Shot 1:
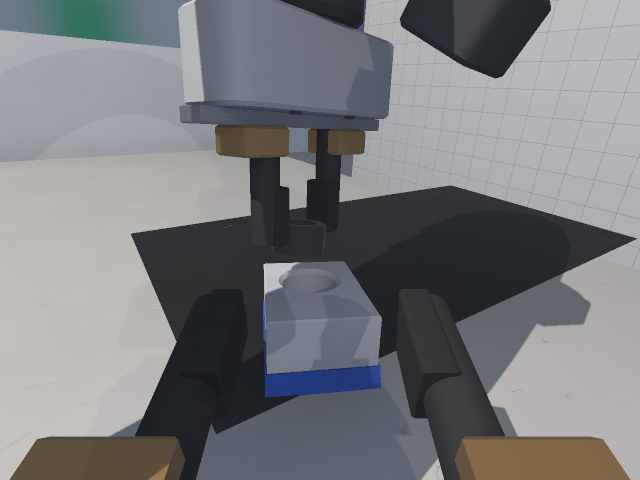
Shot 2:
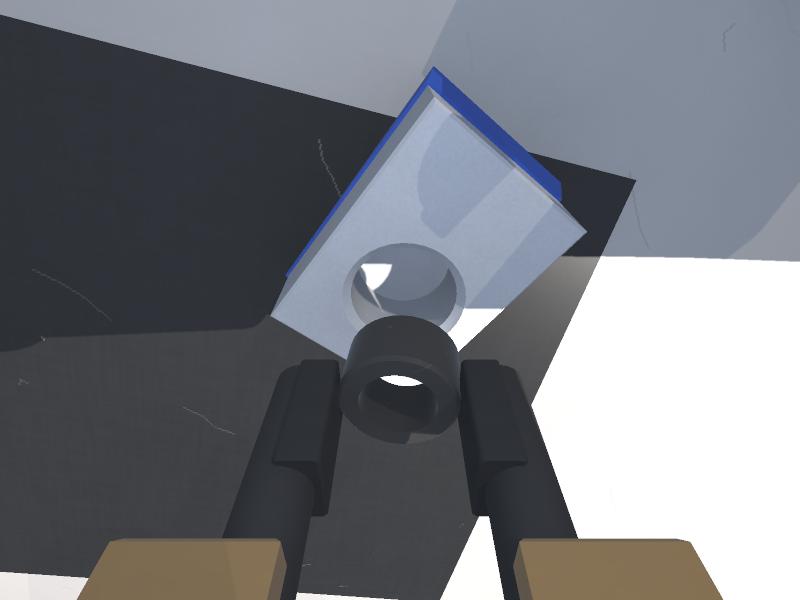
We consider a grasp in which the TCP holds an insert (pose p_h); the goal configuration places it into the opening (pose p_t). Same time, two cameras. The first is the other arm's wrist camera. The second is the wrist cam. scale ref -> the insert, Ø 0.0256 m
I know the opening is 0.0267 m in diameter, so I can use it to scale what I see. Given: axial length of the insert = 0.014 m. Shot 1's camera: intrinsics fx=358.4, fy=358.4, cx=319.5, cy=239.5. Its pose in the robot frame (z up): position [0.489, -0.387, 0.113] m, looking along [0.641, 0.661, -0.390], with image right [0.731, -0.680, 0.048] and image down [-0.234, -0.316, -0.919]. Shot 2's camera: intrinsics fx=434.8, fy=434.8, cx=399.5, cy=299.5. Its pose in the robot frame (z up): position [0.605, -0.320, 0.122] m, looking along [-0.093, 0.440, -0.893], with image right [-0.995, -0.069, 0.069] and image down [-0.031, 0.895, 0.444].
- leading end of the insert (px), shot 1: [298, 250]
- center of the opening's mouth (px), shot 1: [309, 279]
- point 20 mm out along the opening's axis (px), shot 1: [310, 240]
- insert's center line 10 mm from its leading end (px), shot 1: [299, 230]
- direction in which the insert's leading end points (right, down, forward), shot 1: [-0.07, 0.98, 0.20]
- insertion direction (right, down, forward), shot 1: [-0.03, 0.96, 0.29]
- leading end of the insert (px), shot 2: [403, 360]
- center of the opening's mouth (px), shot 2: [403, 299]
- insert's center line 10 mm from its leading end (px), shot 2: [399, 391]
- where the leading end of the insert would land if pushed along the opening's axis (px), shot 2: [403, 327]
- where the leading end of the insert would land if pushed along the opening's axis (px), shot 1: [297, 274]
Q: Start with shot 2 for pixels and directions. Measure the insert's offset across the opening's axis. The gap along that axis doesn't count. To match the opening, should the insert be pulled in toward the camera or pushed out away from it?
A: Pulled in
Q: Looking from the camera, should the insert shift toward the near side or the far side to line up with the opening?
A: Near side
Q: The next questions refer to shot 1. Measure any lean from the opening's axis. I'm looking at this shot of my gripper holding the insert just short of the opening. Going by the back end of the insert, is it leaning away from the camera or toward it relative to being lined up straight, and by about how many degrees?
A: Away from the camera, 5°
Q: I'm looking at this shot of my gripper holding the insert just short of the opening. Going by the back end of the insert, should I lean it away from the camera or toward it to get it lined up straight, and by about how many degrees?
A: Toward the camera, 5°
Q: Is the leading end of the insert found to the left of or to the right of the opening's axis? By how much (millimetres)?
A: 6 mm left
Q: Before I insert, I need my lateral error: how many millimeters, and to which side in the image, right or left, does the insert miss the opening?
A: 6 mm, left
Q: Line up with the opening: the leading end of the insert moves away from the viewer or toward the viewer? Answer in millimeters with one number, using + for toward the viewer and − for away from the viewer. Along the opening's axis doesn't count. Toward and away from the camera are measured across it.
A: 6
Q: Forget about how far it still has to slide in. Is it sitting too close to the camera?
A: No
